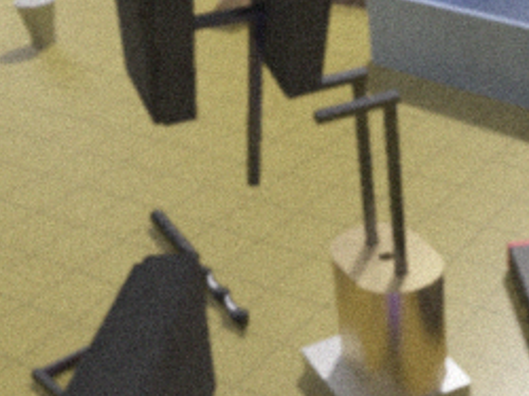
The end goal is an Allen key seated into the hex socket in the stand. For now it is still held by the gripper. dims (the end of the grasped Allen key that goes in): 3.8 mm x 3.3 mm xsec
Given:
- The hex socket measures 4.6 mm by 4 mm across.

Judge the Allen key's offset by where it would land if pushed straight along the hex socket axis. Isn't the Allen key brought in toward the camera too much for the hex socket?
No

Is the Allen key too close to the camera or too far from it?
Too far

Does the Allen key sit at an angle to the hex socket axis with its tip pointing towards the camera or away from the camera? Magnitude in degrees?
Away, 16°

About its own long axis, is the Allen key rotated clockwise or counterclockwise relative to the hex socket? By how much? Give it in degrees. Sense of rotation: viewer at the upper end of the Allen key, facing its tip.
Unclear from this view: probably between 16° clockwise and 43° counterclockwise. A closer look or another angle would help.

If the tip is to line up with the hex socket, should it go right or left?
Right
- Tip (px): (253, 183)
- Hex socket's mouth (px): (386, 256)
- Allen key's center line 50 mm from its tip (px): (256, 13)
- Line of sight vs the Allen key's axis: 46°
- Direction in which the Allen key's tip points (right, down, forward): [-0.14, 0.71, 0.69]
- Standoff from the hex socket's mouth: 19.1 mm
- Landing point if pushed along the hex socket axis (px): (263, 249)
